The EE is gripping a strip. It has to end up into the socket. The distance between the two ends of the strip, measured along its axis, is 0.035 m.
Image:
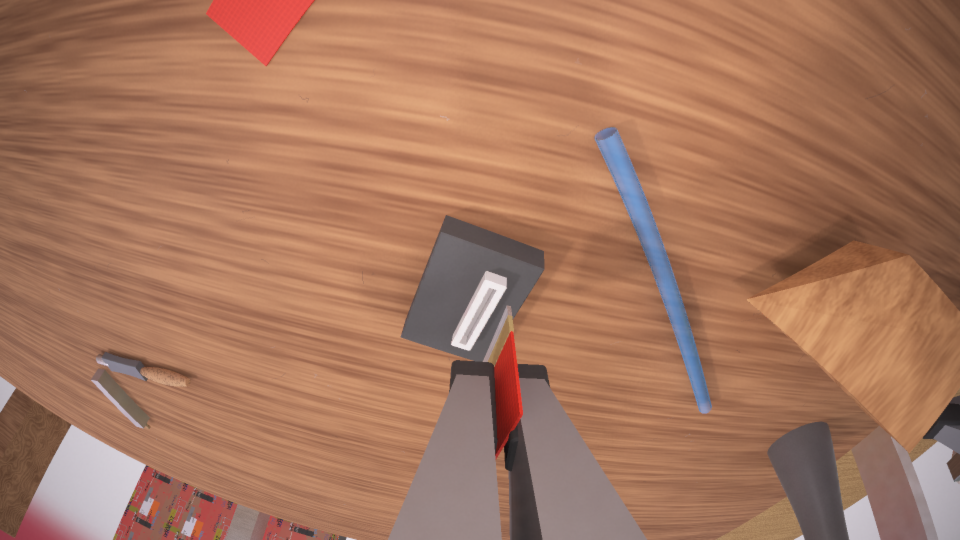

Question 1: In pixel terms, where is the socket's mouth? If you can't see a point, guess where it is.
[476, 319]
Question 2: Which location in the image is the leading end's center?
[493, 340]
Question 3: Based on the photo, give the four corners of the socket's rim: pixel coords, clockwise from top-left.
[489, 288], [496, 290], [465, 345], [459, 343]
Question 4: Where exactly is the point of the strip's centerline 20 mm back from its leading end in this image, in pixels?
[497, 397]
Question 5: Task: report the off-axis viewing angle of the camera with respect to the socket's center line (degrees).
46
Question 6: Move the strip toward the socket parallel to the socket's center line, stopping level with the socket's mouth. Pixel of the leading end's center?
[496, 313]
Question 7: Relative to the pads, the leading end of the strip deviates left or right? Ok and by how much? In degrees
1° left
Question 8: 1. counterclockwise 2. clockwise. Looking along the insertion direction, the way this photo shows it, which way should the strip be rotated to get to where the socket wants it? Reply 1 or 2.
2
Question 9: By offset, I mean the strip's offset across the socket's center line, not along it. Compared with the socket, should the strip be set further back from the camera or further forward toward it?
Further back
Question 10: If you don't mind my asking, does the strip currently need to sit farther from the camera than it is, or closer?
farther
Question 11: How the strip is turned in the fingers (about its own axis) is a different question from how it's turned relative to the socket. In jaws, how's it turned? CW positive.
+13°
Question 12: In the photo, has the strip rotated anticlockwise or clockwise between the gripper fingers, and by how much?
It has rotated 13° clockwise between the fingers.
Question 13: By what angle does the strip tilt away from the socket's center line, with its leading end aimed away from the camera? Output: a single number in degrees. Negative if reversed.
8
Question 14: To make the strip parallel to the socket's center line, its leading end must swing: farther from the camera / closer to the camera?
Closer
